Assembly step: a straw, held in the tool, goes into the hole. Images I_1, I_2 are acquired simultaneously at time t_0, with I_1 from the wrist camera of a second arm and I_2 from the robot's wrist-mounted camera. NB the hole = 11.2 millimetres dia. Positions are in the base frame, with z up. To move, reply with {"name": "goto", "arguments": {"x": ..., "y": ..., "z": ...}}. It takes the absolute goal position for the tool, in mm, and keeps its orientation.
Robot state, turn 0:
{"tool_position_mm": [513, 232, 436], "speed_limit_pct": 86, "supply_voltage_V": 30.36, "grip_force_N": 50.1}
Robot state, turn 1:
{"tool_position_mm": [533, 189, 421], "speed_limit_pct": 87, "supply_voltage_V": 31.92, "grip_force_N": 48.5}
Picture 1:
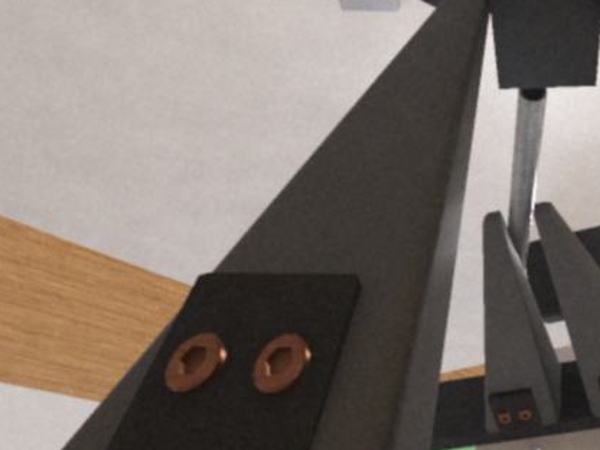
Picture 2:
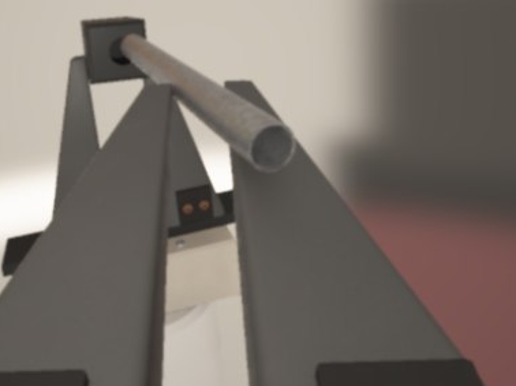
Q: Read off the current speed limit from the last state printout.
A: 87%
